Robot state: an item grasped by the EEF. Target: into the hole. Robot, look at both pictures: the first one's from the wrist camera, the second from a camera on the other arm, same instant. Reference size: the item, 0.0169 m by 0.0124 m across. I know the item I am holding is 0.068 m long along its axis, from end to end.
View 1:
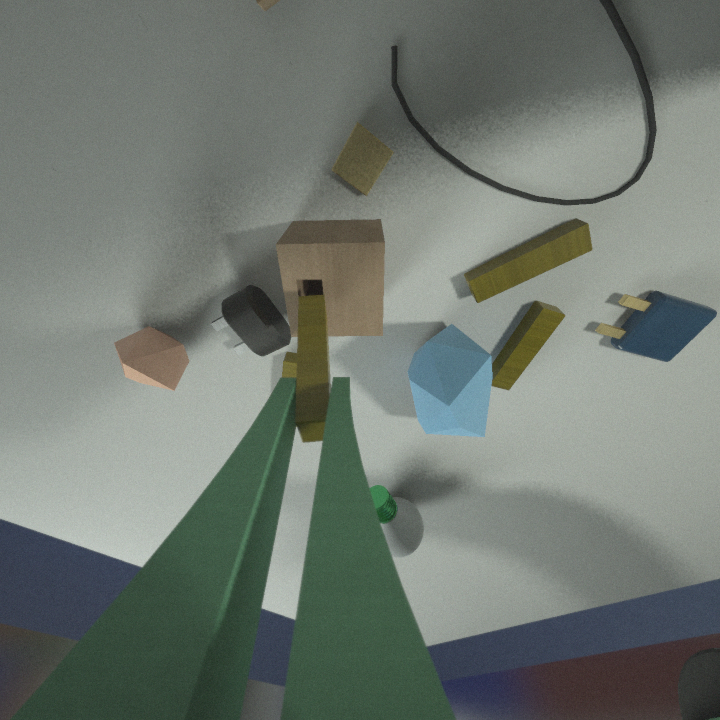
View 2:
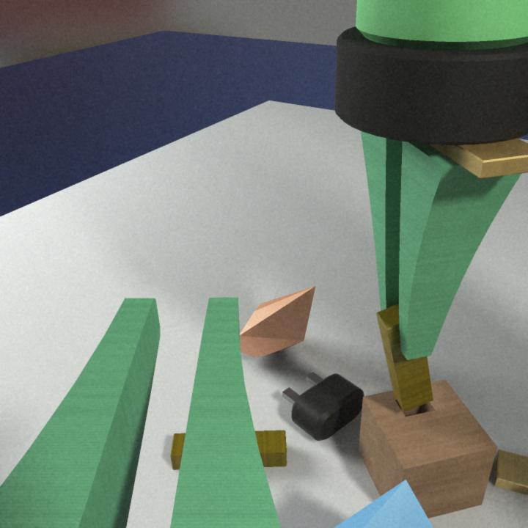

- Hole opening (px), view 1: (310, 295)
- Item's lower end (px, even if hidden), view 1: (313, 307)
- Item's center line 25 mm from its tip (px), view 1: (314, 345)
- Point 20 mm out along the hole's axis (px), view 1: (305, 314)
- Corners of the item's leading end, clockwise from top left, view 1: (300, 296), (323, 294), (326, 318), (304, 319)
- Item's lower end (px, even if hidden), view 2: (413, 398)
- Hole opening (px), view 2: (414, 405)
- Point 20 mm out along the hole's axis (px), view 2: (419, 377)
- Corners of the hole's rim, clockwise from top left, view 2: (394, 400), (423, 393), (435, 410), (405, 416)
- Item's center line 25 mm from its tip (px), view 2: (408, 369)
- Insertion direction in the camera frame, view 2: [0.03, 0.85, 0.52]
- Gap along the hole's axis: 8 mm
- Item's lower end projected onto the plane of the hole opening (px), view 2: (411, 408)
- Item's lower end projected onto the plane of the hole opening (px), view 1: (315, 300)
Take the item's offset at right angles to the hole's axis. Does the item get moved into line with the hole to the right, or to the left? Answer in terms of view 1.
left
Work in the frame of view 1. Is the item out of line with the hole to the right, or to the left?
right
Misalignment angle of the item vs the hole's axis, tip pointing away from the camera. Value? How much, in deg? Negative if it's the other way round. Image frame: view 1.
-13
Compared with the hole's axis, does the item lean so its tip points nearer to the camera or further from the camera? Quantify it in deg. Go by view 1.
Nearer, 13 degrees
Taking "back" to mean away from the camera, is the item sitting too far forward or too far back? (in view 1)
too far back
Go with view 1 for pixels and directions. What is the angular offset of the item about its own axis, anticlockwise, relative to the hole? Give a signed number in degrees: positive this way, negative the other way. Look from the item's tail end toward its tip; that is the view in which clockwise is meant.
0
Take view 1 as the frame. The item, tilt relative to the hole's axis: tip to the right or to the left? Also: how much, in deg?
Left, 11 degrees
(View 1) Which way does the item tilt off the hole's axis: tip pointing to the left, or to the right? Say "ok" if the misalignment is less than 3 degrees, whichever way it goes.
Left
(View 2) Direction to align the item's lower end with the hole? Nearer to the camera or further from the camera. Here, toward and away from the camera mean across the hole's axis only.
Further
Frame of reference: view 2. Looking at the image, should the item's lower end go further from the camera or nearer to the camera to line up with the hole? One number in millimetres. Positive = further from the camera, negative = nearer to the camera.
3
